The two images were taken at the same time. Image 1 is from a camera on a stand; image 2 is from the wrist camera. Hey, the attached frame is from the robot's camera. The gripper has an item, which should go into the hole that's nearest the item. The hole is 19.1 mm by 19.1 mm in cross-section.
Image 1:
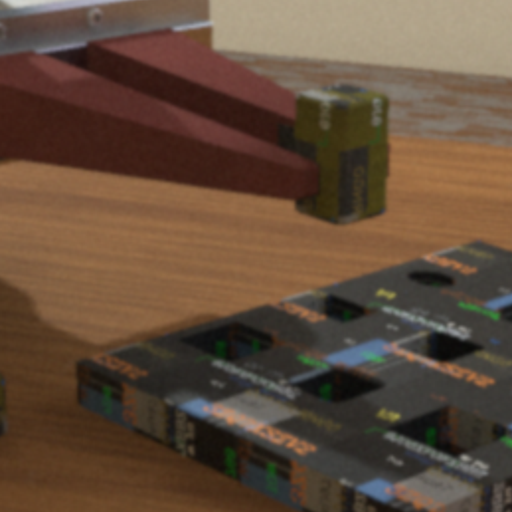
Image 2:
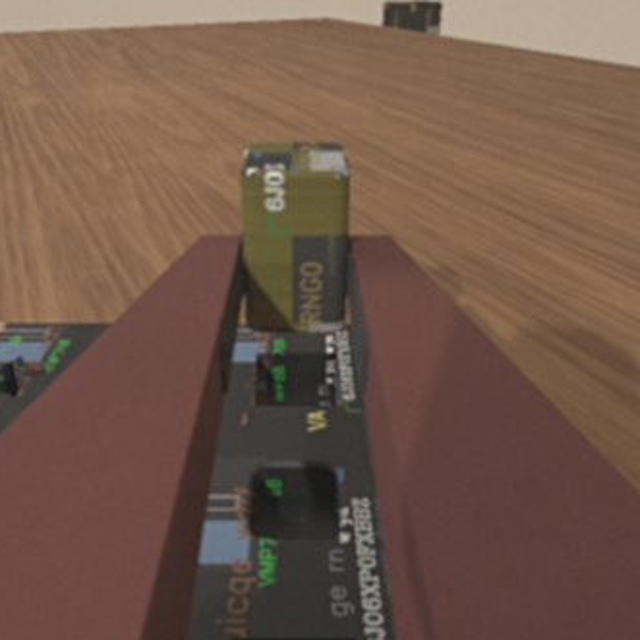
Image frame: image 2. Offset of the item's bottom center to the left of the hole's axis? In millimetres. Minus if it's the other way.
0

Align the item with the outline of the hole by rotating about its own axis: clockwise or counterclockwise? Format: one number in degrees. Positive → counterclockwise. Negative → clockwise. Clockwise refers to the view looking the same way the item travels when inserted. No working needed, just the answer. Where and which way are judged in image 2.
0

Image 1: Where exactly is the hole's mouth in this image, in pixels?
(336, 383)

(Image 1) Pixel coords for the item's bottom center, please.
(340, 212)

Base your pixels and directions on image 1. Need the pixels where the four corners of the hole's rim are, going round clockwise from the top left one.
(285, 382), (337, 364), (387, 384), (335, 403)

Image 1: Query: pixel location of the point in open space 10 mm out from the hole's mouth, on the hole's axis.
(337, 347)

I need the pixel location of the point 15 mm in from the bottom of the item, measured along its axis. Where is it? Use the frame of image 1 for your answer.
(341, 154)

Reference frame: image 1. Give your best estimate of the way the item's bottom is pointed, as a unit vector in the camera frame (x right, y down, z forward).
[-0.03, 0.91, 0.42]

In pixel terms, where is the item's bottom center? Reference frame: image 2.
(295, 309)

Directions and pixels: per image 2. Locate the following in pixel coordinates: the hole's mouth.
(295, 497)

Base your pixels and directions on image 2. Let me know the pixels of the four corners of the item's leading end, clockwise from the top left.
(255, 288), (336, 288), (341, 332), (249, 332)

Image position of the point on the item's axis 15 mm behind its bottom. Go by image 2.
(295, 236)

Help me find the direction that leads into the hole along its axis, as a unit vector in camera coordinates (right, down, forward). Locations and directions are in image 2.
[0.00, 0.93, 0.38]

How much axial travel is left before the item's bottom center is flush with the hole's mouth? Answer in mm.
46 mm

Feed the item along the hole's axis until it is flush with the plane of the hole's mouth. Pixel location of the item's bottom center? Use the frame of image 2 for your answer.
(296, 495)

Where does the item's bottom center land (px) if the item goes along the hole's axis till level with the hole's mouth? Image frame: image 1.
(337, 383)
